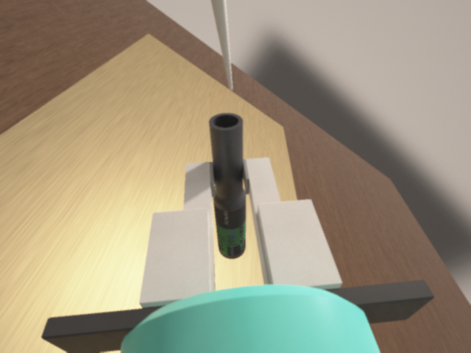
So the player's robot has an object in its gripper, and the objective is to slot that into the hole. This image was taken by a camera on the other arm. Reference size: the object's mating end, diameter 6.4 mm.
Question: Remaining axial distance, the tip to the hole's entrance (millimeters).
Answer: 13 mm

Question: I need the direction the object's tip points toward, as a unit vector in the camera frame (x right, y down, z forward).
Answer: [0.13, 0.79, 0.60]

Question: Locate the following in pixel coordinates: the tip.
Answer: (231, 89)

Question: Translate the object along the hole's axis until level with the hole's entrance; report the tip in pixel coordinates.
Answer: (232, 116)

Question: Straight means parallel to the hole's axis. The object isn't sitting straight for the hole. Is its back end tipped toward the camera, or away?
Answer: Away

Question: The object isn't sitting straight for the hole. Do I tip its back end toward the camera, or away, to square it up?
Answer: Toward

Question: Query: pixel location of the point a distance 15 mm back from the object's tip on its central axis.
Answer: (225, 52)

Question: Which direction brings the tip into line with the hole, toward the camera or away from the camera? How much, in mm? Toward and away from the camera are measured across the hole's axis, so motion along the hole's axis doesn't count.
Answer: Toward, 4 mm

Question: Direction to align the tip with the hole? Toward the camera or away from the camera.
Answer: Toward

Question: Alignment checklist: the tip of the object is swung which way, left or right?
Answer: right

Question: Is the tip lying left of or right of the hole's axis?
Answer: Right

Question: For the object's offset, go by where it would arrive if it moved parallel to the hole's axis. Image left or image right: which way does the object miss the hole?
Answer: Image right

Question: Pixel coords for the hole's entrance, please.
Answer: (225, 121)

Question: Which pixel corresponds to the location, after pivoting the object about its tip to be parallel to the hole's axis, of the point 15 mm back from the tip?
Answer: (230, 53)
